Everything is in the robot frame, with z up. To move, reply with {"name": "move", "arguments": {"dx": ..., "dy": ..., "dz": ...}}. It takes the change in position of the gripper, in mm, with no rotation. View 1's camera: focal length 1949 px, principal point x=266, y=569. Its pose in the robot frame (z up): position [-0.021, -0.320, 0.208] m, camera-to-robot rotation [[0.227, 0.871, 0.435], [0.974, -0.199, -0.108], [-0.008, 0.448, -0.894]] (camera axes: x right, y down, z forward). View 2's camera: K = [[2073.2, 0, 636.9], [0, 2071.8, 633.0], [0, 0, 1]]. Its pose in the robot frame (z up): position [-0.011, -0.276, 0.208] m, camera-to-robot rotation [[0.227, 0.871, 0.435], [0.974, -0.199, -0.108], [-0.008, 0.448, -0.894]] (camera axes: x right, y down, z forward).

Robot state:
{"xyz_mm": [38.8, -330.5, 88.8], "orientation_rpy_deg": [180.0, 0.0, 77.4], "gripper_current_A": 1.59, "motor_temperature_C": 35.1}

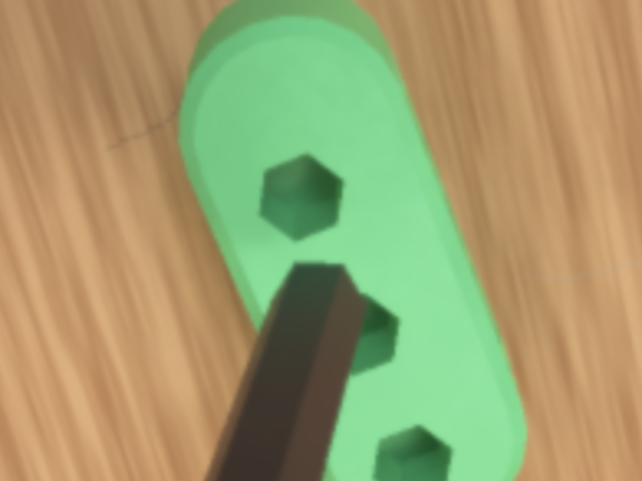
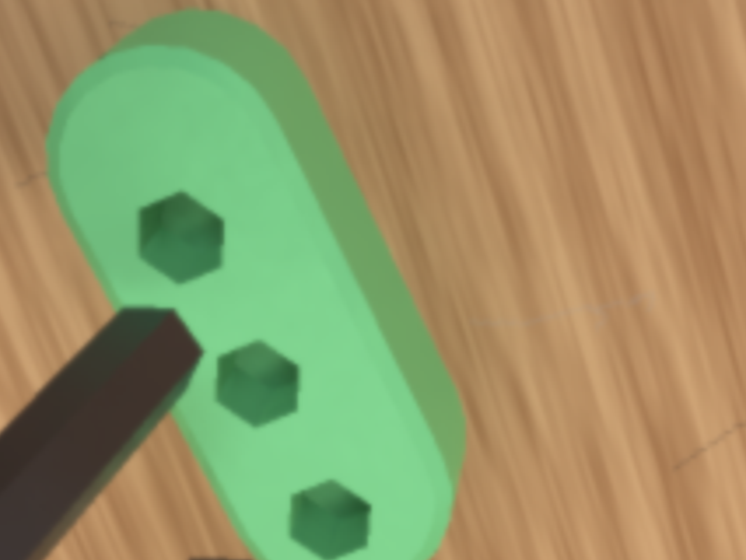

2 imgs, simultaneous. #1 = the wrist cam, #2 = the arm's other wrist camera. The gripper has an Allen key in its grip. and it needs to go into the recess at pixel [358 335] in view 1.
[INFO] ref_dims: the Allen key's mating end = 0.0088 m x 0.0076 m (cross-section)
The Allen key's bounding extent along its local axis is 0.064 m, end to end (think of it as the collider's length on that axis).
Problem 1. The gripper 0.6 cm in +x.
{"name": "move", "arguments": {"dx": 6.0, "dy": 0.0, "dz": 0.0}}
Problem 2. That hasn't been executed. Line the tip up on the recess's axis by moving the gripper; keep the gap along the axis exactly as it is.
{"name": "move", "arguments": {"dx": 11.0, "dy": 2.0, "dz": 0.0}}
